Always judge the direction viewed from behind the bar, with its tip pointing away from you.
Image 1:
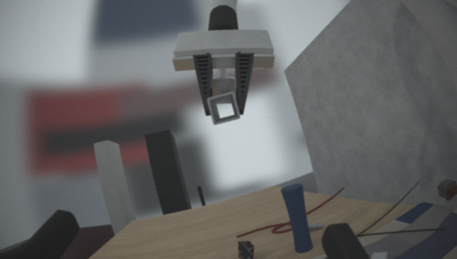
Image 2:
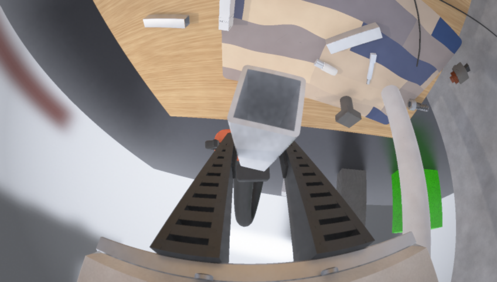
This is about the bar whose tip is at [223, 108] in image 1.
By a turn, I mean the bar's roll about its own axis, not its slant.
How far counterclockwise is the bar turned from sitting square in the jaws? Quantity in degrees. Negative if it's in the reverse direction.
-13
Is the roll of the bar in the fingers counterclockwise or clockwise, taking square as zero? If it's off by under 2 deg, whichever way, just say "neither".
Clockwise
